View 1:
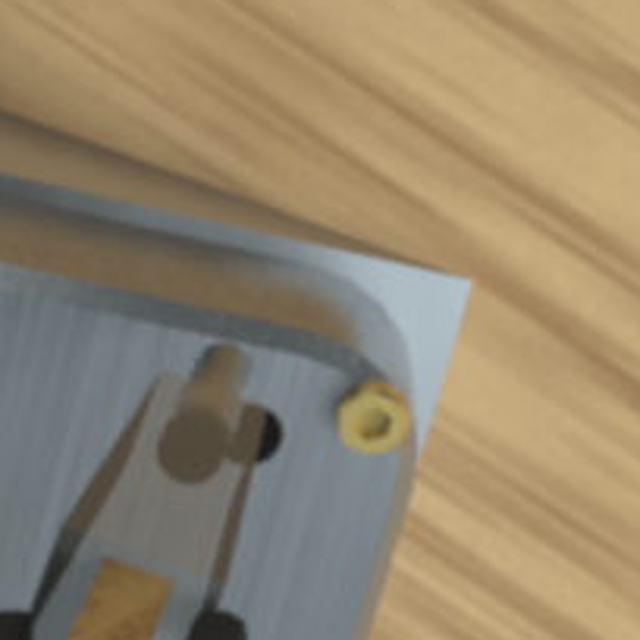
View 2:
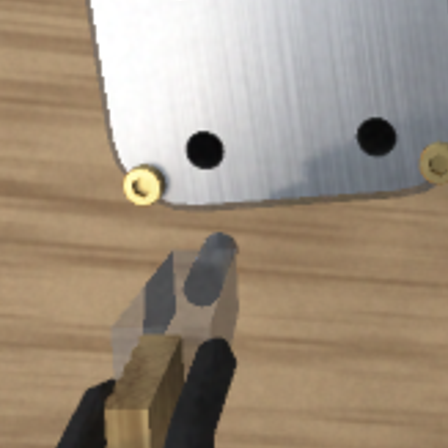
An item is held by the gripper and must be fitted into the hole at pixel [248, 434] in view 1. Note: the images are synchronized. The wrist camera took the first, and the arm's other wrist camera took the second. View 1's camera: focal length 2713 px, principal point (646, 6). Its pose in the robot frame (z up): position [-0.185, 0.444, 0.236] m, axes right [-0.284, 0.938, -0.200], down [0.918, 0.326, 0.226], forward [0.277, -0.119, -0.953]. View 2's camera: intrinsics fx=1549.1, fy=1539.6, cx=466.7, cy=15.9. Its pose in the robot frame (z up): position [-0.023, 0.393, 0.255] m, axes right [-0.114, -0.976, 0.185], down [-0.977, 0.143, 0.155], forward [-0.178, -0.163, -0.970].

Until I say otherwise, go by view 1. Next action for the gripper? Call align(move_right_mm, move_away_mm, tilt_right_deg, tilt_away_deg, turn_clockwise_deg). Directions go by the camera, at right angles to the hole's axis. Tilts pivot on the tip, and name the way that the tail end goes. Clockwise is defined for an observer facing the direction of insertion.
align(2.4, 11.7, 7, 2, 0)
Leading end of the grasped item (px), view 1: (224, 370)
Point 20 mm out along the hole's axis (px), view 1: (238, 553)
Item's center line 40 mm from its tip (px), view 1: (121, 615)
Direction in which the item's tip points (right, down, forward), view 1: [0.02, -0.27, 0.96]
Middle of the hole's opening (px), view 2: (204, 150)
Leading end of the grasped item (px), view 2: (220, 248)
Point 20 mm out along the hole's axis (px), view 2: (161, 191)
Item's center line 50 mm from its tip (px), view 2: (149, 405)
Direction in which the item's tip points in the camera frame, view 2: [0.00, -0.19, 0.98]
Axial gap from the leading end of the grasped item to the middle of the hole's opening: 12.0 mm
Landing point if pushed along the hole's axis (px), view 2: (243, 221)
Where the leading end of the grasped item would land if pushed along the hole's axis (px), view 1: (230, 306)
